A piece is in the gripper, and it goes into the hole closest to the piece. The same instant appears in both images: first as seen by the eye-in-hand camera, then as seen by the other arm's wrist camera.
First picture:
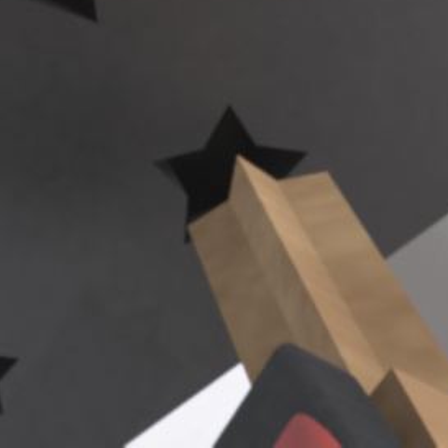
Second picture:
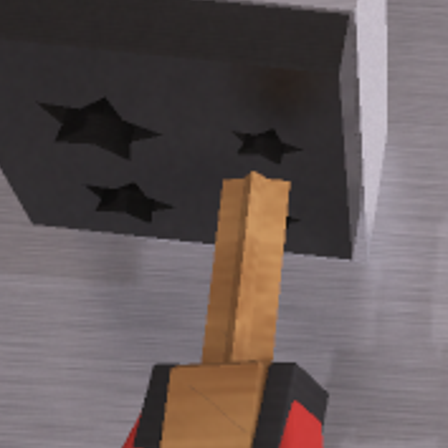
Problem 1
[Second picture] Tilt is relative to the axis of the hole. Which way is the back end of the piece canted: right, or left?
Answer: It's canted right.
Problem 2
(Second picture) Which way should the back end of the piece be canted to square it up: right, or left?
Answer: It should be canted left.
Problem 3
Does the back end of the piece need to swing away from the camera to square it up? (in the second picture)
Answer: No
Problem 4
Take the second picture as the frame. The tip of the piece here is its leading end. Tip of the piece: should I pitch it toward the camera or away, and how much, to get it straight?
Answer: Away, 3°
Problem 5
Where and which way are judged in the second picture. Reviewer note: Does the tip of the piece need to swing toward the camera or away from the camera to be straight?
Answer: The tip needs to swing 3° away from the camera.
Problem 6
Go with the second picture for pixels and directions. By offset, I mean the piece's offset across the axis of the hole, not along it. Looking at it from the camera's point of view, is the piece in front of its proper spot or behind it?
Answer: front
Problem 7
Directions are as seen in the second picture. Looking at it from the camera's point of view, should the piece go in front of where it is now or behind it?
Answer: behind
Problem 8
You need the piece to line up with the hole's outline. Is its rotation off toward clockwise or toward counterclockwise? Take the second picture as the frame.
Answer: It's off toward counterclockwise.
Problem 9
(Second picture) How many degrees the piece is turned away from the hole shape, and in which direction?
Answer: 21° counterclockwise
